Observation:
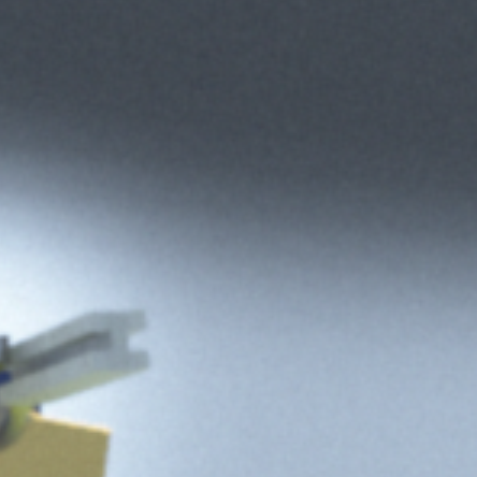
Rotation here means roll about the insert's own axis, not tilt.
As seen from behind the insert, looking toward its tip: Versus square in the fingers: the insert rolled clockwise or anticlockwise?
clockwise
